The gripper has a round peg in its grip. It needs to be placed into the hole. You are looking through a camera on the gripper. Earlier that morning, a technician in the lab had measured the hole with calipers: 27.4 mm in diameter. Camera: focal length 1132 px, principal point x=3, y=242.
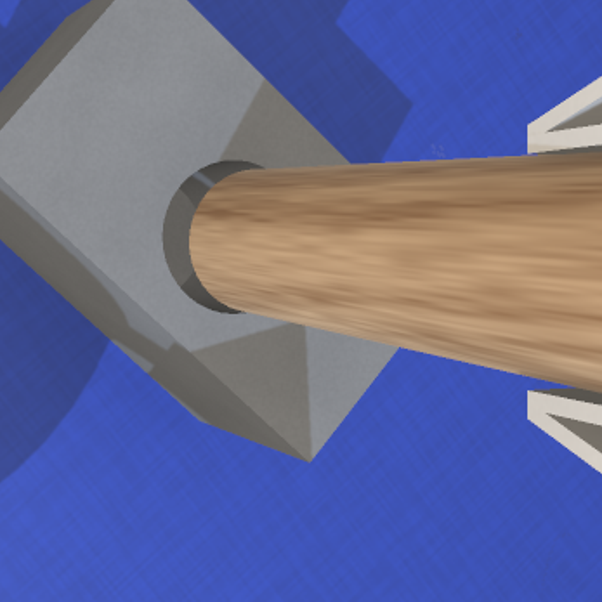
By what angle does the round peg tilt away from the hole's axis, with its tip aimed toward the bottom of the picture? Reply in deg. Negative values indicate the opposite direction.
-2.3

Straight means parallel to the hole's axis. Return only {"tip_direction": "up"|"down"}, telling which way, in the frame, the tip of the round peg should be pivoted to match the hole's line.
{"tip_direction": "down"}

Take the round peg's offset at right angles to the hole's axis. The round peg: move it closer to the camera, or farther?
Closer

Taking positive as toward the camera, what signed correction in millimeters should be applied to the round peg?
+3.2 mm
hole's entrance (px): x=234, y=237
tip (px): x=256, y=240
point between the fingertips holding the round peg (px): x=584, y=271
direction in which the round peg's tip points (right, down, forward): [-0.23, -0.04, 0.97]
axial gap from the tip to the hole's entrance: 1.9 mm
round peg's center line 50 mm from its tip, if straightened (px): x=423, y=240
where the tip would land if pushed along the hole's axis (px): x=251, y=240
